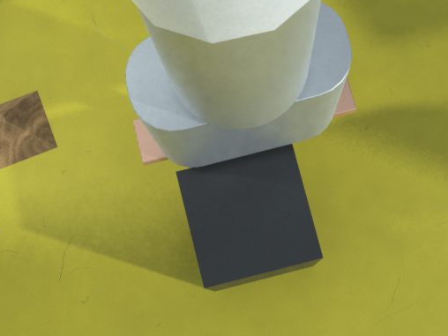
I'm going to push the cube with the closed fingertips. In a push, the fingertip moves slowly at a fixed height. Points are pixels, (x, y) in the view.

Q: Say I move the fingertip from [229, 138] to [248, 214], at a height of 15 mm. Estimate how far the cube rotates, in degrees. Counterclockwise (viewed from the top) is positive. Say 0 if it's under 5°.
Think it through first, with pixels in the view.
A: In the view, it goes mostly down.
The center of mass is at [250, 223].
The push's line passes through the center of mass.
Pushing down, through the center of mass, slides it with almost no turn.
Answer: 0
